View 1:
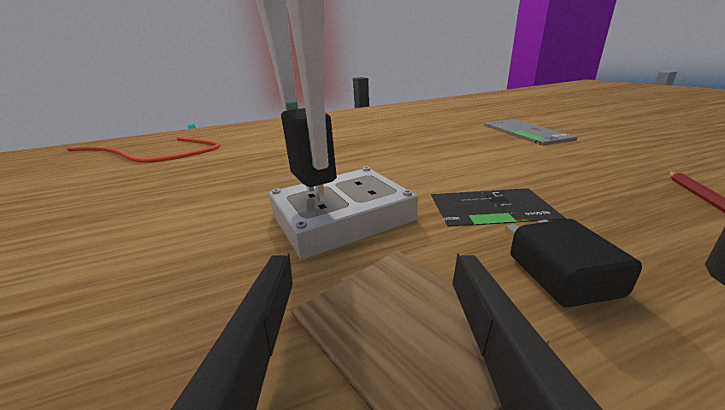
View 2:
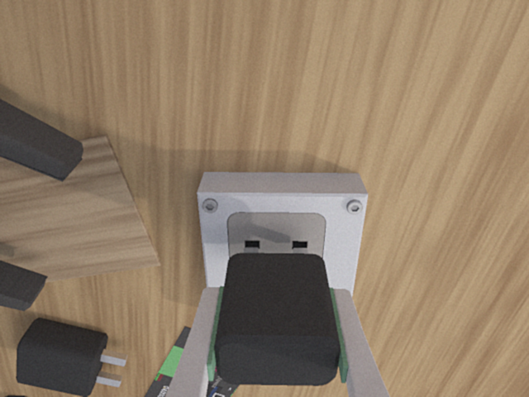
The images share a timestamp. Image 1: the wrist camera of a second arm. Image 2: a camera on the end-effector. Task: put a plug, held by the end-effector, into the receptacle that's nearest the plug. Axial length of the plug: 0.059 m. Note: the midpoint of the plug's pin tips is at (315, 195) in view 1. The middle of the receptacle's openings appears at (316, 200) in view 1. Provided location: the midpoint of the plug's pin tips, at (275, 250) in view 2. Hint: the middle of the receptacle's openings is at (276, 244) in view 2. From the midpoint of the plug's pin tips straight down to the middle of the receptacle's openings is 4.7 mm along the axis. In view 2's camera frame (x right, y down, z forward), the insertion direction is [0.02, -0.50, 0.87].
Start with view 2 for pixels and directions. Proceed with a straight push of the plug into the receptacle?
Yes. It's lined up and straight, so guide it straight in.
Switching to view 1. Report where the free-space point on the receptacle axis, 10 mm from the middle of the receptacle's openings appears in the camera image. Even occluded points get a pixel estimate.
(315, 188)
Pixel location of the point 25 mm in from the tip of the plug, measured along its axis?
(311, 162)
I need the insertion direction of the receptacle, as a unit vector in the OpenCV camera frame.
[0.06, 0.89, 0.45]
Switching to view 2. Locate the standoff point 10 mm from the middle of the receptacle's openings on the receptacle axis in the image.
(276, 258)
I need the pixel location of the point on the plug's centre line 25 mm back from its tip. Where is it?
(276, 290)
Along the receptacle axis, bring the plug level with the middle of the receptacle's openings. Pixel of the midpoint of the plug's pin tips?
(275, 244)
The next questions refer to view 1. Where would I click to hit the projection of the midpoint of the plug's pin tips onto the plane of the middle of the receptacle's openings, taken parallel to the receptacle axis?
(316, 201)
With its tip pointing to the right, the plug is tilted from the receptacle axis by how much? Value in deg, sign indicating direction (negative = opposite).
0
